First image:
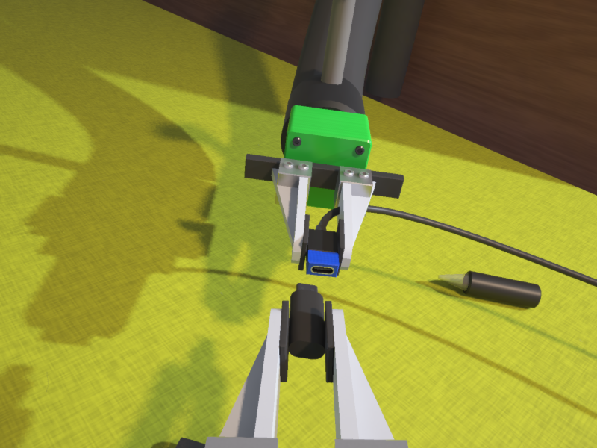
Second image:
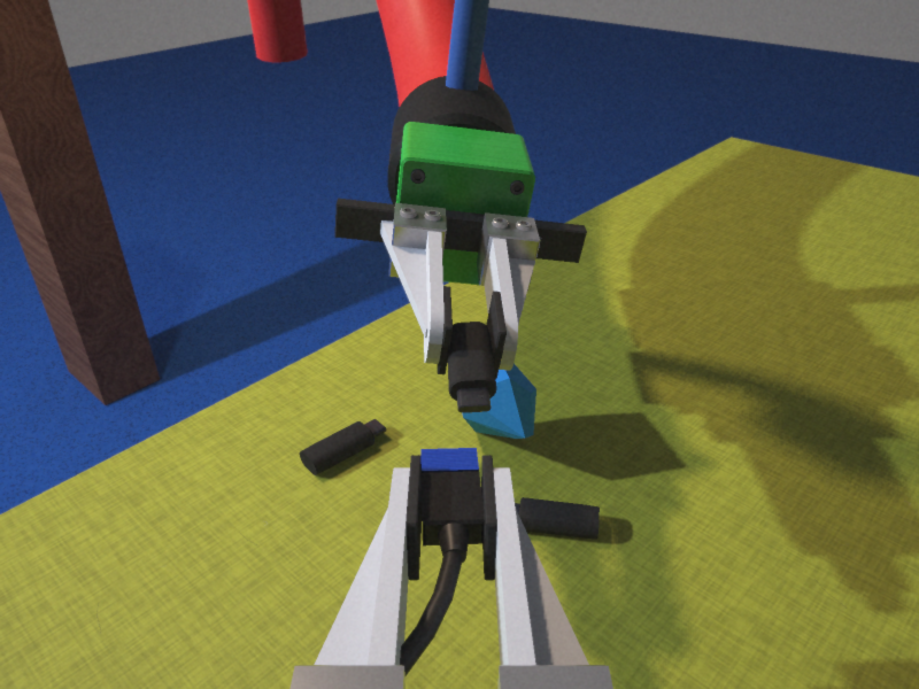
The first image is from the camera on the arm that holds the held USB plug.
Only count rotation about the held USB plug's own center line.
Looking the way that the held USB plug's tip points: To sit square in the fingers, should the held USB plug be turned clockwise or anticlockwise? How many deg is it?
11 degrees anticlockwise

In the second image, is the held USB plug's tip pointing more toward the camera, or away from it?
toward

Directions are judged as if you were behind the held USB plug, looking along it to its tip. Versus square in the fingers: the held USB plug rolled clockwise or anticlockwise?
clockwise

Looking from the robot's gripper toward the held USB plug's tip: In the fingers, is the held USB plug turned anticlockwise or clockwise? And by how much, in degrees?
11 degrees clockwise
